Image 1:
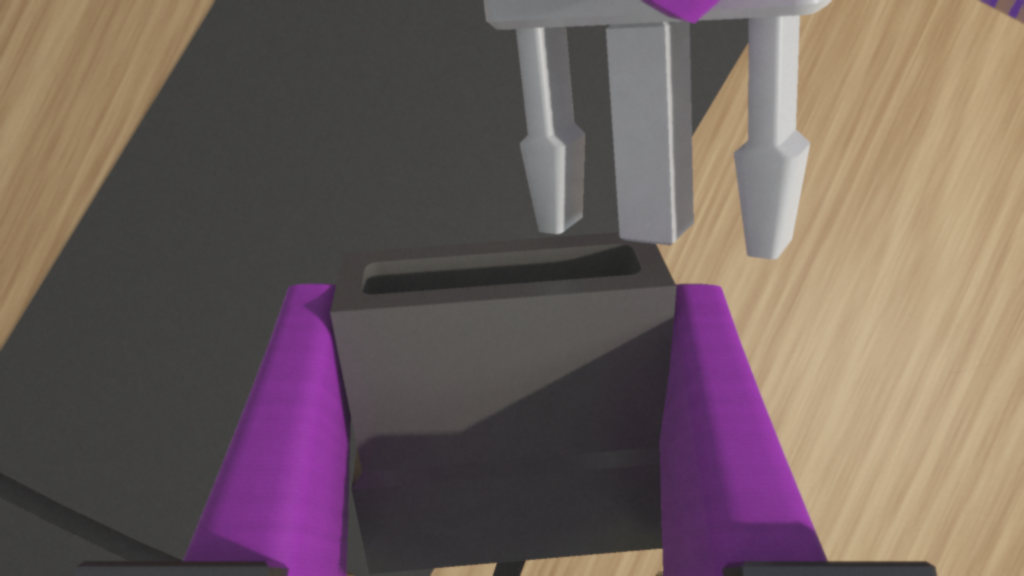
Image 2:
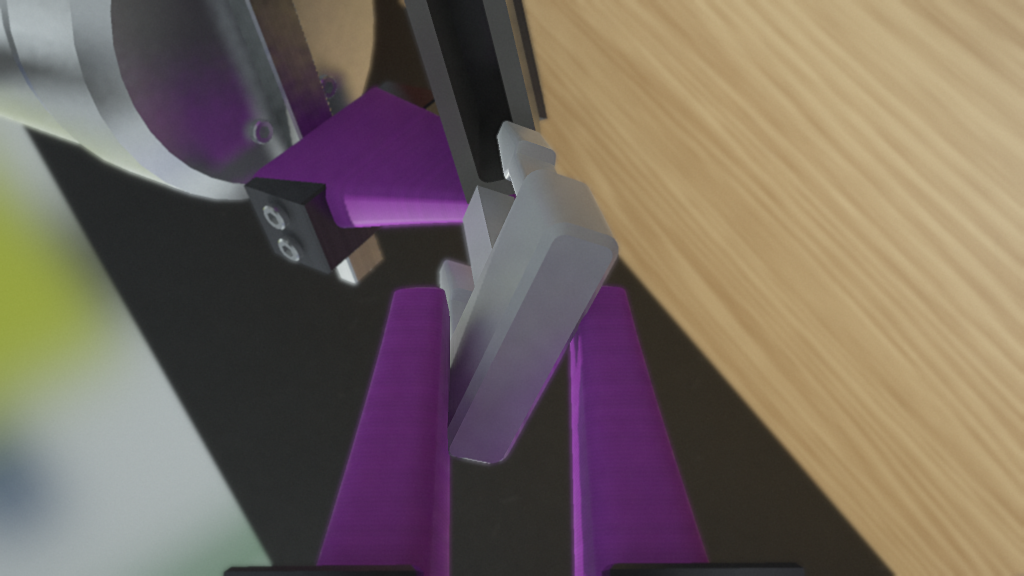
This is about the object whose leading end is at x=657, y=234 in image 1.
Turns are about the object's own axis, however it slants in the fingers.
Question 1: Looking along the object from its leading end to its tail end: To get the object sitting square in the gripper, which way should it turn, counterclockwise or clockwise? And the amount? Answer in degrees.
23° clockwise

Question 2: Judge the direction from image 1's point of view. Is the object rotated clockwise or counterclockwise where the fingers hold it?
Clockwise
